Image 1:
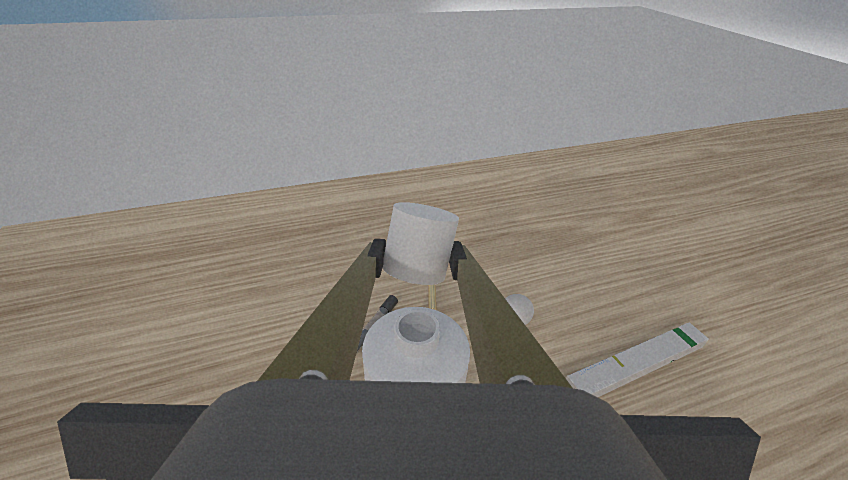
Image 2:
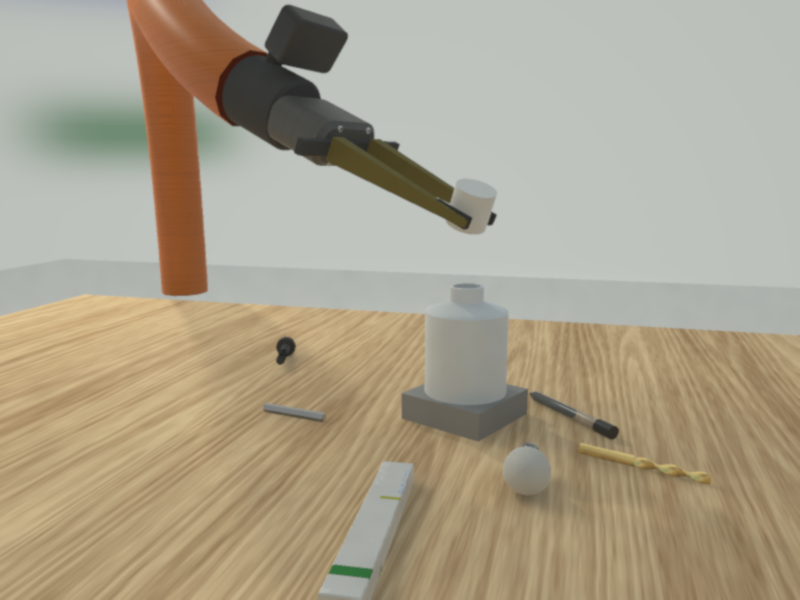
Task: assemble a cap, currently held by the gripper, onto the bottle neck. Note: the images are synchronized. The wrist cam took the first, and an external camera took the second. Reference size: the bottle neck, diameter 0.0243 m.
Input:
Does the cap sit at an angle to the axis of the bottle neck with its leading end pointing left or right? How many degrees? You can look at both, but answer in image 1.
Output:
10 deg left
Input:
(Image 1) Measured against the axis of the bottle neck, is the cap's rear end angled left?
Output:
no
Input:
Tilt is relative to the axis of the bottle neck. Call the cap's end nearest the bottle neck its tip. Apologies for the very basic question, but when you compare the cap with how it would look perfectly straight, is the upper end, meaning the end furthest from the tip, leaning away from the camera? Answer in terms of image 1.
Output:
Yes
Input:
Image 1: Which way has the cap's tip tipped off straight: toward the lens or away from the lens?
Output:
Toward the lens, by 24°.
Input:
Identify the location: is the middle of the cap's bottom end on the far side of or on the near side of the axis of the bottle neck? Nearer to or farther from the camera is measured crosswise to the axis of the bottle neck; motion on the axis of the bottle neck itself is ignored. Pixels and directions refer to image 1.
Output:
near side
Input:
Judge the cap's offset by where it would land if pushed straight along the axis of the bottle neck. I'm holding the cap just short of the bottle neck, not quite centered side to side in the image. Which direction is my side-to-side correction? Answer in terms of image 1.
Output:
Rightward.
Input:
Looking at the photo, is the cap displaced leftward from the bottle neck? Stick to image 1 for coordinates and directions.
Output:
Yes
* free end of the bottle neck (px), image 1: (417, 326)
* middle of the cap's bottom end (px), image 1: (413, 271)
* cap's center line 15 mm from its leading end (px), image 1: (420, 240)
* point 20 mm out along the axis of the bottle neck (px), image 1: (418, 300)
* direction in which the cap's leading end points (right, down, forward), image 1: [-0.20, 0.94, 0.27]
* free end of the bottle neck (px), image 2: (466, 285)
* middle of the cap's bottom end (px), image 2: (465, 224)
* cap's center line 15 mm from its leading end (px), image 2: (471, 205)
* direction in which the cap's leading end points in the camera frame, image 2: [-0.21, 0.81, 0.54]
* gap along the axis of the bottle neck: 43.6 mm
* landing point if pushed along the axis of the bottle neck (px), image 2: (464, 284)
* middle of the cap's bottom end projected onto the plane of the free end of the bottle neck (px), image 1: (411, 332)
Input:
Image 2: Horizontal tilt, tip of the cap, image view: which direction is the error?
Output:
Left
